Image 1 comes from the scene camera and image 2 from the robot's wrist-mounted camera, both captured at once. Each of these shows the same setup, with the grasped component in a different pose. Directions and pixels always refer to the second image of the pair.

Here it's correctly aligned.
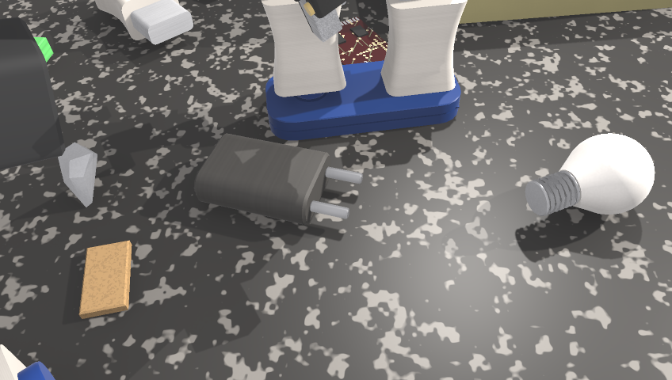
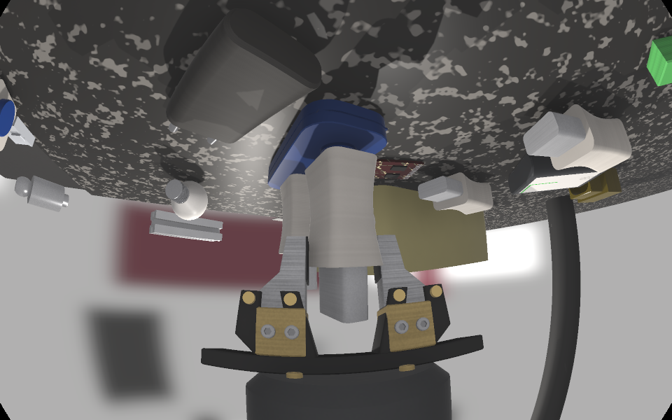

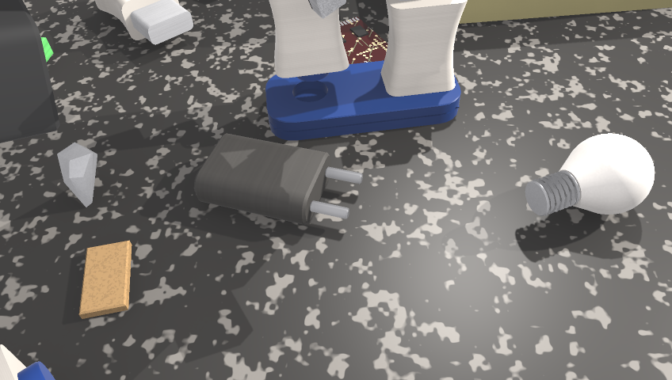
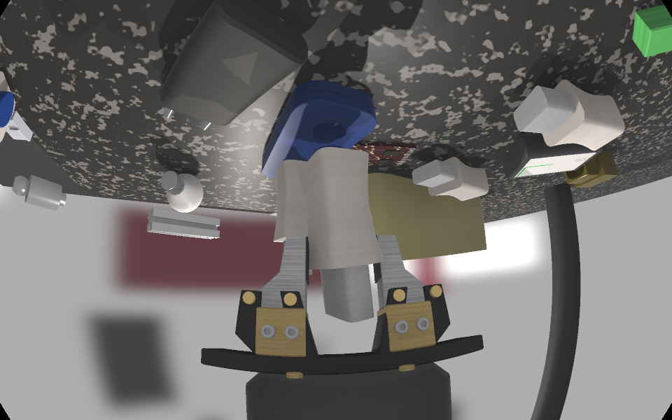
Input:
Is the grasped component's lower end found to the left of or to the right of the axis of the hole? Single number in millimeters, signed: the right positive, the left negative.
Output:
-0.2
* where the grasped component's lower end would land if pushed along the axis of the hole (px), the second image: (328, 134)
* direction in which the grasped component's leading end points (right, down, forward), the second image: [-0.11, -0.97, 0.20]

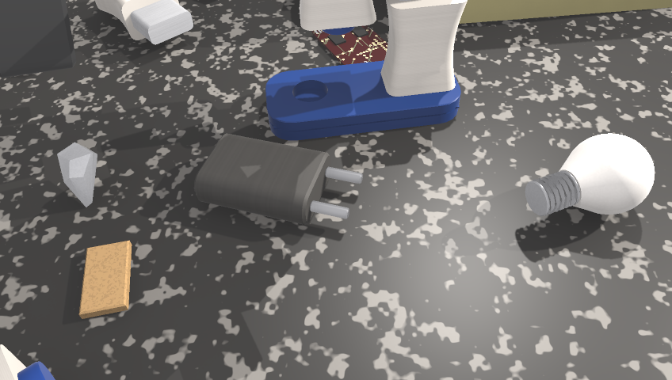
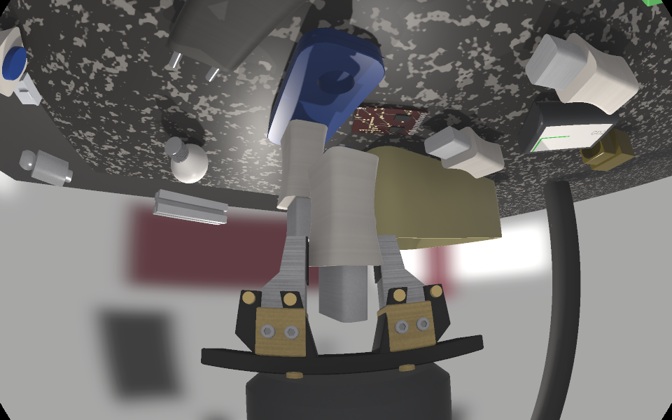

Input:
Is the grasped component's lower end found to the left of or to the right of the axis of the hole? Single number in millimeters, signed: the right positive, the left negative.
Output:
1.1
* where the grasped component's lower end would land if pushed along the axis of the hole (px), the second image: (339, 105)
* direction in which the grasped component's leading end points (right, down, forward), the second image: [0.00, -0.97, 0.24]

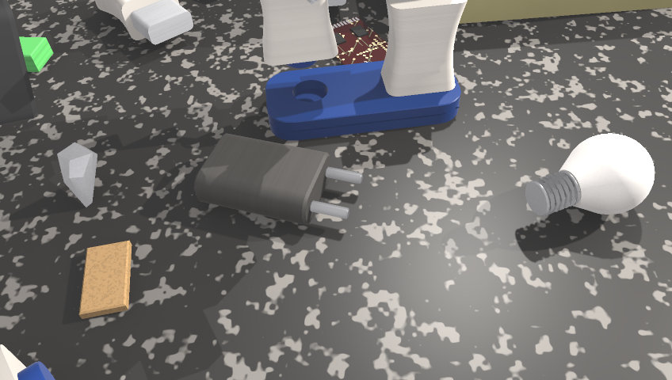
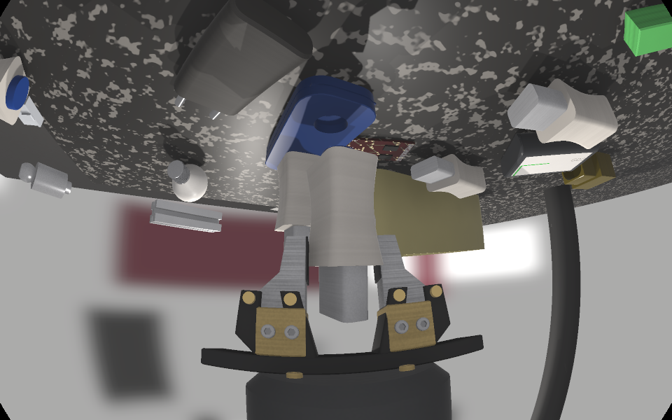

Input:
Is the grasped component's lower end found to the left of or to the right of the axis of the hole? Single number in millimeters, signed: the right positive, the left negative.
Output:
3.9
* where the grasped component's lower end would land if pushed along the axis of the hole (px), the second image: (338, 123)
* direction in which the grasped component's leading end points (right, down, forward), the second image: [-0.01, -0.97, 0.24]

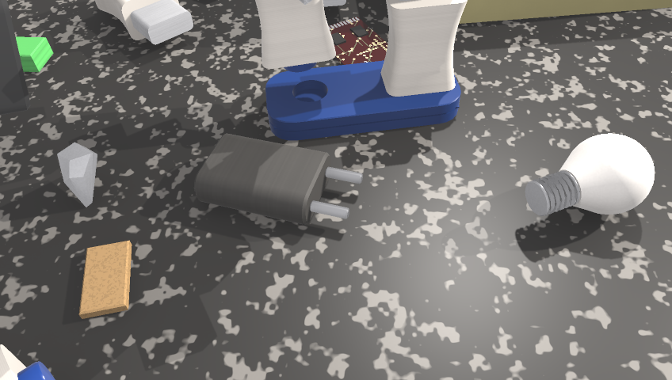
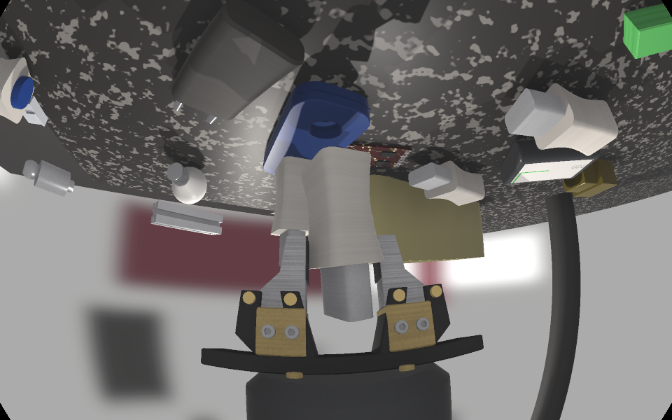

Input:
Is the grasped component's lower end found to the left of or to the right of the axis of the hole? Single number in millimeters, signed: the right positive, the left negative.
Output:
3.4
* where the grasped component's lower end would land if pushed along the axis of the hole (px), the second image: (332, 128)
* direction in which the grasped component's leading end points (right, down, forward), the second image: [-0.08, -0.97, 0.25]

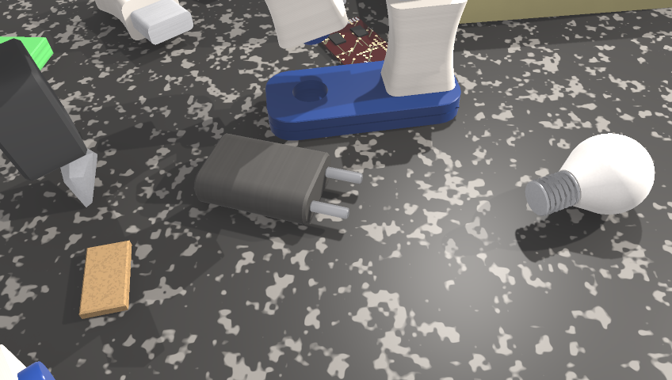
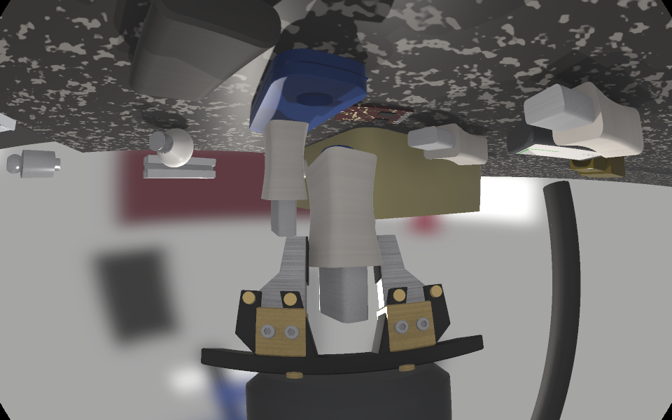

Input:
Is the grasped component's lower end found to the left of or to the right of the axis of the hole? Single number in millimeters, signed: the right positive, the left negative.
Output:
10.7
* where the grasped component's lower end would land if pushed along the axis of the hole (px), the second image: (338, 108)
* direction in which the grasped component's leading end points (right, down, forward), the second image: [-0.02, -0.98, 0.21]
